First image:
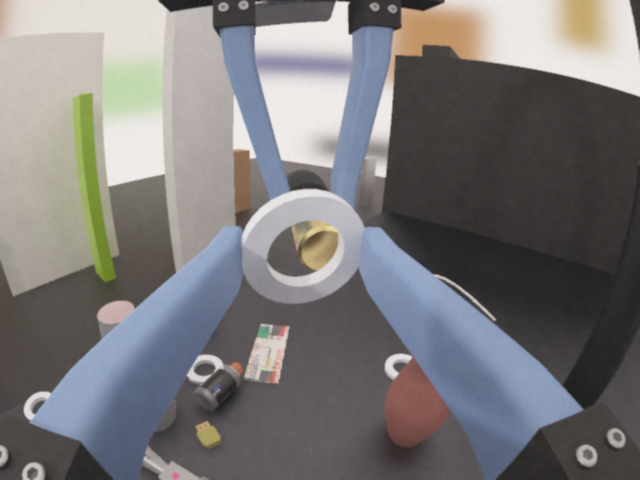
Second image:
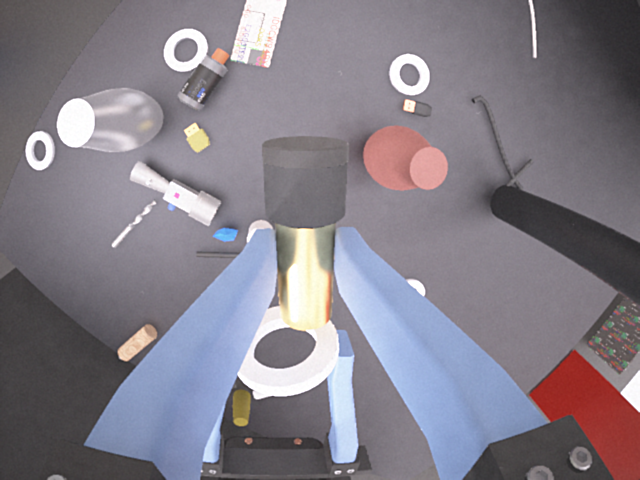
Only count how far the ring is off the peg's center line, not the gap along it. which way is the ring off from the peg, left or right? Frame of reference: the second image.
left
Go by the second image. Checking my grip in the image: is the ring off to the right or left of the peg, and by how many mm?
Left, 10.1 mm
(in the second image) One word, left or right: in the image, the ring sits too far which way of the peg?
left
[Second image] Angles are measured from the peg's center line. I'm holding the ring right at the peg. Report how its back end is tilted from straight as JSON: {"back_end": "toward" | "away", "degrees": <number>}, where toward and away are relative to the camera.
{"back_end": "away", "degrees": 5}
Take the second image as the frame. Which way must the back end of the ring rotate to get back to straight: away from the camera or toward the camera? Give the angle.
Toward the camera, 5°
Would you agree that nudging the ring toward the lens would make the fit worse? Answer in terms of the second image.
Yes
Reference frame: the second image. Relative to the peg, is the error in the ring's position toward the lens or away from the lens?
Toward the lens
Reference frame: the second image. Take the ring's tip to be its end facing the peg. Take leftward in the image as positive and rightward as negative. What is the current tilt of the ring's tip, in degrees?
7°
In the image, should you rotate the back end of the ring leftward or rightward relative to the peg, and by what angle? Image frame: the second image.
Leftward, 7°
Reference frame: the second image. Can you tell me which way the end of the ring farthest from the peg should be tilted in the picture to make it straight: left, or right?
Left
